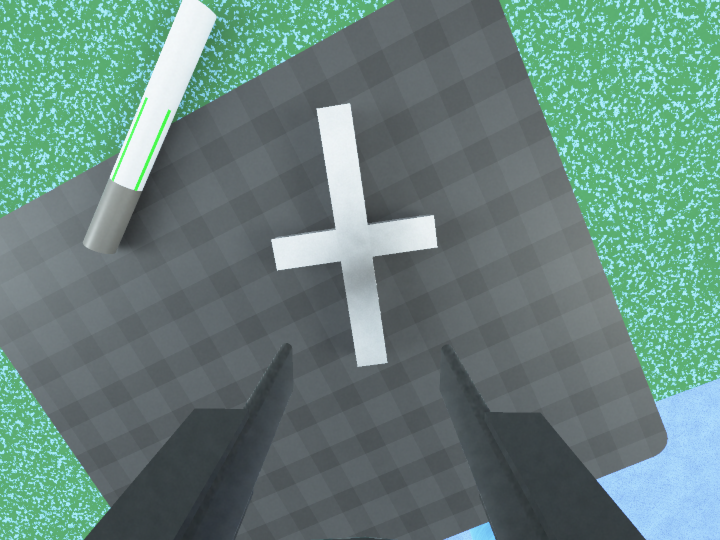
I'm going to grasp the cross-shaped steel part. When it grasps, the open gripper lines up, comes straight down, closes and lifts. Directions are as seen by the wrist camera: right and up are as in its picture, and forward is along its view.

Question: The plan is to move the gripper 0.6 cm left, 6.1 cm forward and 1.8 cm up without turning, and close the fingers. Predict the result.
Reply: It's held firmly, and lifts cleanly.

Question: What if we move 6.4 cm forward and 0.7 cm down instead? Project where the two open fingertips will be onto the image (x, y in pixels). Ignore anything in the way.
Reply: [312, 350] and [416, 350]

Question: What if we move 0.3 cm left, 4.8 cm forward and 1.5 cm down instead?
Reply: [304, 371] and [416, 373]
